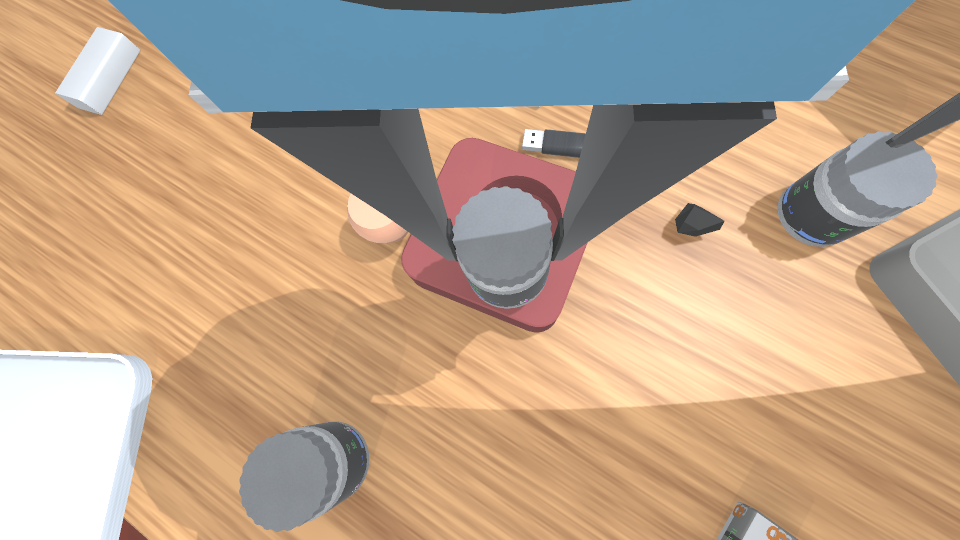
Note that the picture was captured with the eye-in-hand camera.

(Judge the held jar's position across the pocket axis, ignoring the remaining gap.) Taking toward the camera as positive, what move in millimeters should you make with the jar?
-31.8 mm

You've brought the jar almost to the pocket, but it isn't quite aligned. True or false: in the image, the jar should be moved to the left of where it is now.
False

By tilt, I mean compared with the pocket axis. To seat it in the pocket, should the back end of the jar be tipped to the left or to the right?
right
